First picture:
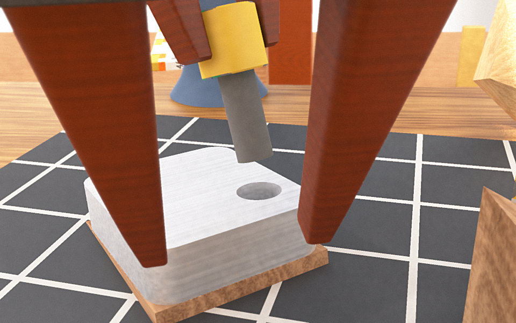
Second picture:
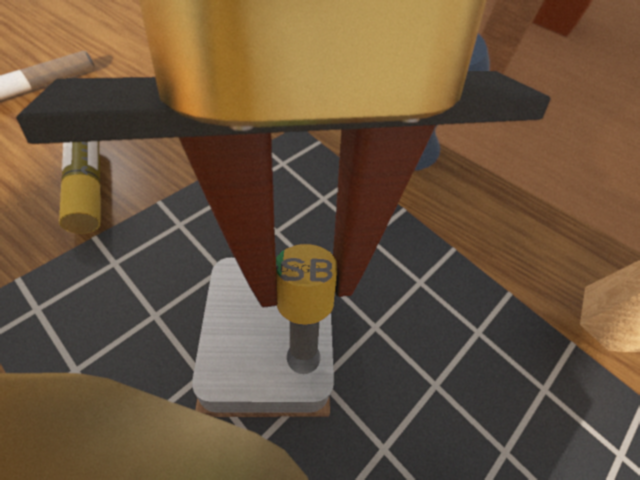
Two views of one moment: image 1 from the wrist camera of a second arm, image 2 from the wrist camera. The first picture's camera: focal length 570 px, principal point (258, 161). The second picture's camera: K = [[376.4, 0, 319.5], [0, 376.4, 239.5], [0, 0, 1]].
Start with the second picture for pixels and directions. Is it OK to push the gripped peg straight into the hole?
No. Tilt the gripped peg's back end 5° right and 13° closer to the camera, pivoting on its tip. Then push it straight in.
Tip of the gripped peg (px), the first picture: (255, 158)
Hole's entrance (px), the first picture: (259, 190)
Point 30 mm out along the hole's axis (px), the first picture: (253, 97)
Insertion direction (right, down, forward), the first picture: [0.06, 0.94, 0.35]
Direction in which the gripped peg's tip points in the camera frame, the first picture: [0.23, 0.96, 0.16]
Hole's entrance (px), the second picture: (303, 357)
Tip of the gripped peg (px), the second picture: (303, 347)
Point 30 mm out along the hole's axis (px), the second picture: (309, 326)
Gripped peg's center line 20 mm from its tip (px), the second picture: (304, 314)
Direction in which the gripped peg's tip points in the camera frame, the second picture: [-0.04, 0.78, 0.62]
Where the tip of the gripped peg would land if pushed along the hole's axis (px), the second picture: (302, 357)
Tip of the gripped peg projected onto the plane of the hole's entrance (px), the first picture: (257, 191)
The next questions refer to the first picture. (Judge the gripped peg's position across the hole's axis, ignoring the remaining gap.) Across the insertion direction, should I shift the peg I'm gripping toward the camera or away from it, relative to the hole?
I should shift it away from the camera.
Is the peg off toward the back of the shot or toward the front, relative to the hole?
Toward the front
